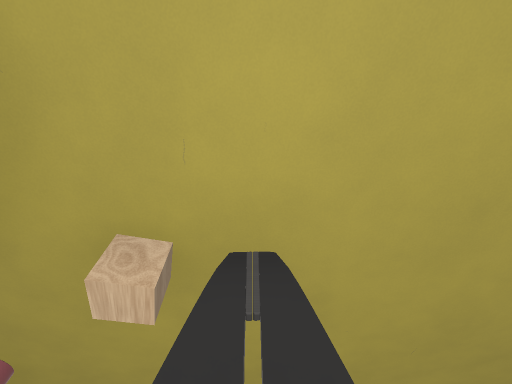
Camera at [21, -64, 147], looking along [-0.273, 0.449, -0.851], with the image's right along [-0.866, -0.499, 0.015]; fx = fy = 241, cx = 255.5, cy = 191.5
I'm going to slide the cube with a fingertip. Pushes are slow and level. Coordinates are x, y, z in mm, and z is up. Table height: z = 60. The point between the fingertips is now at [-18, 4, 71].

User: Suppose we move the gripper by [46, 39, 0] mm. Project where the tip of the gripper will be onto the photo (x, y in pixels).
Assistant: [124, 273]

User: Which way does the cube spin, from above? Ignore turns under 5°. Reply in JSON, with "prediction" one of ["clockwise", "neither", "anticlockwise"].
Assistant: {"prediction": "anticlockwise"}
